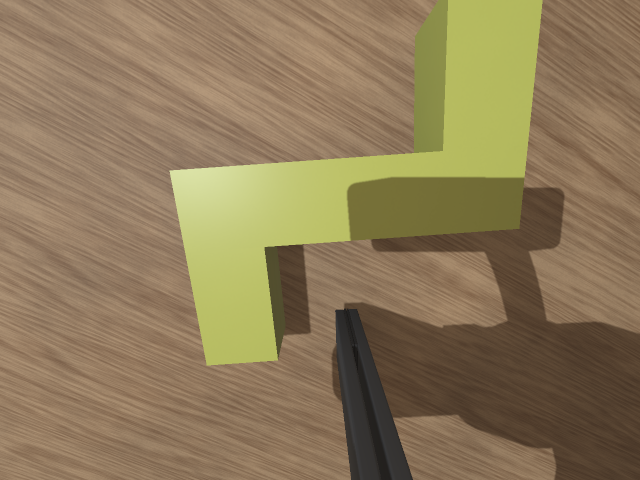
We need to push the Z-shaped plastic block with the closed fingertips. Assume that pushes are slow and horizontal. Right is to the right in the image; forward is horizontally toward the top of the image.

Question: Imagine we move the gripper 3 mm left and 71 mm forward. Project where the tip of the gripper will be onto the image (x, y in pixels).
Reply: [342, 156]

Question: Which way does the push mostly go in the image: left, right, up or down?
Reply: up

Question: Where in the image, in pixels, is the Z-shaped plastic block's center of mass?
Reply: [346, 199]

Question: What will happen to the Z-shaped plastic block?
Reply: It slides along with almost no turn.
